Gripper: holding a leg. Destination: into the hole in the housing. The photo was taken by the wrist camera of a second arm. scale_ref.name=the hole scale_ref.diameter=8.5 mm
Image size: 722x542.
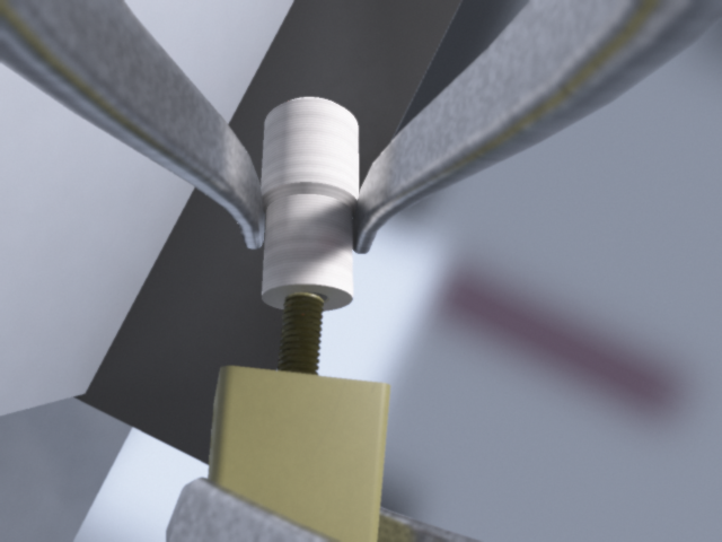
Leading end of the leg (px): (304, 300)
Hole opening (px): (307, 299)
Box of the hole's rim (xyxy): [287, 292, 327, 305]
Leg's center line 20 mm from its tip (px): (295, 401)
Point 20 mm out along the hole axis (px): (305, 395)
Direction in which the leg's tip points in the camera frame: [0.03, -0.89, 0.45]
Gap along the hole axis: 2.7 mm
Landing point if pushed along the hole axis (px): (304, 287)
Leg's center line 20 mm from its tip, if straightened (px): (301, 404)

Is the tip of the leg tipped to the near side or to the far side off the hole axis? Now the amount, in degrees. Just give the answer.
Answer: 6 deg to the far side

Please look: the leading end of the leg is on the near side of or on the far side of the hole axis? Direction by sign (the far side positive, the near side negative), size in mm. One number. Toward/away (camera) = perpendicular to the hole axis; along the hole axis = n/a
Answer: -7.5

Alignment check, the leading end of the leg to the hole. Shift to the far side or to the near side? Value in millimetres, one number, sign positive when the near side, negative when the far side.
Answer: -7.5

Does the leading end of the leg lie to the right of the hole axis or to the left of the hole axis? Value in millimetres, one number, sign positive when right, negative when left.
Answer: -0.7

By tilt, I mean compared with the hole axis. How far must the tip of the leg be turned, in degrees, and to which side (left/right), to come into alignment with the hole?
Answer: 3 degrees, left

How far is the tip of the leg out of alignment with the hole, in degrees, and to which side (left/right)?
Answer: 3 degrees, right
